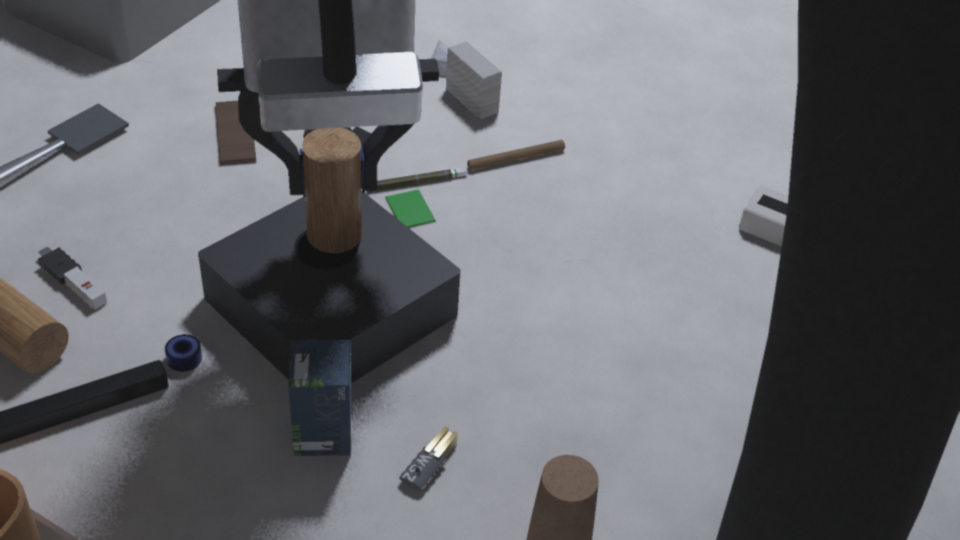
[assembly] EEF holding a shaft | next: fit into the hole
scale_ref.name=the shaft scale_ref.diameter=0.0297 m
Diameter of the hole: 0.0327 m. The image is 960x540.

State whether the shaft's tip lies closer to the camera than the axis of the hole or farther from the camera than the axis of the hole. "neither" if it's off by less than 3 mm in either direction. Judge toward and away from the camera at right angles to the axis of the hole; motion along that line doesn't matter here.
Farther

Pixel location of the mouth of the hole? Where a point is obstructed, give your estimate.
(326, 246)

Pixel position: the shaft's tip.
(334, 233)

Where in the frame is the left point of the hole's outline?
(295, 247)

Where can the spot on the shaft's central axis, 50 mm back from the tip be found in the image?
(332, 163)

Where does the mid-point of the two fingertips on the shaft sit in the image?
(333, 187)

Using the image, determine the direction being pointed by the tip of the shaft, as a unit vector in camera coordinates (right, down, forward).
[-0.06, 0.71, 0.70]

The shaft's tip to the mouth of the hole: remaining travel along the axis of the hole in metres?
0.002 m

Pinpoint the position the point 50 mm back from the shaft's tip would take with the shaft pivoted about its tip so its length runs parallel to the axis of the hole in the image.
(332, 162)
